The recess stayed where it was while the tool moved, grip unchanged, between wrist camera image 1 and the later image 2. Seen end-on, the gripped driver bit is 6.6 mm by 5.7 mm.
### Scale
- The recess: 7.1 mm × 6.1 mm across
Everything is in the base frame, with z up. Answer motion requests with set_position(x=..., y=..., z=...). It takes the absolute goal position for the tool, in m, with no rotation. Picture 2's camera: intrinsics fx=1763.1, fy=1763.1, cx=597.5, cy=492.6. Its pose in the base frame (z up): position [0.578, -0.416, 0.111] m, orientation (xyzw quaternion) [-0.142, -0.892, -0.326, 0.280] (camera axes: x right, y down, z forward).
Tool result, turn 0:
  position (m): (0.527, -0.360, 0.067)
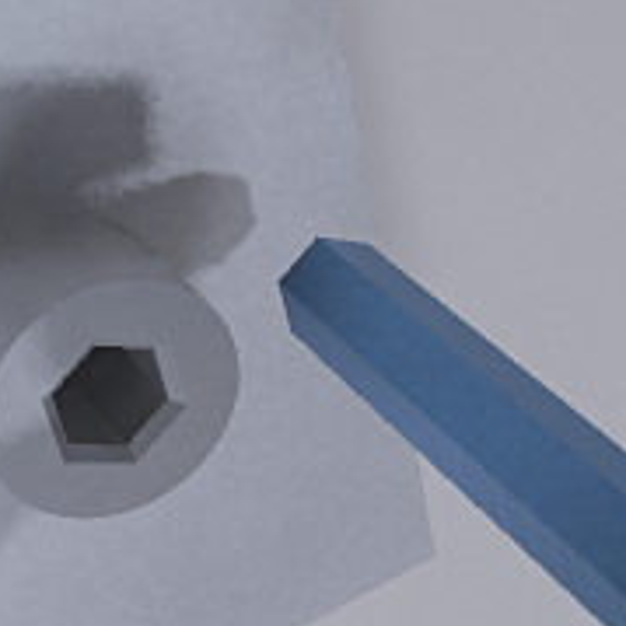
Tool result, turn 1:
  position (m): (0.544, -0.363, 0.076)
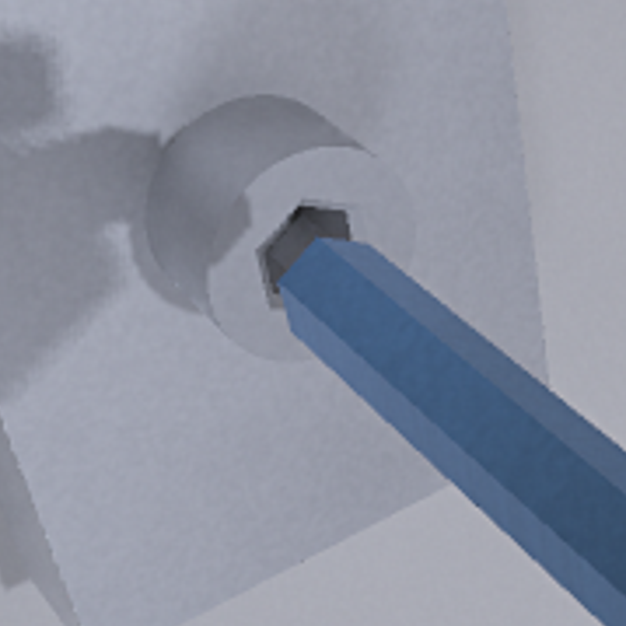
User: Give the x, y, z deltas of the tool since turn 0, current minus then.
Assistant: (0.017, -0.003, 0.009)

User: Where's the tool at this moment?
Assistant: (0.544, -0.363, 0.076)

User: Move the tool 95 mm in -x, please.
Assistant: set_position(x=0.449, y=-0.363, z=0.076)
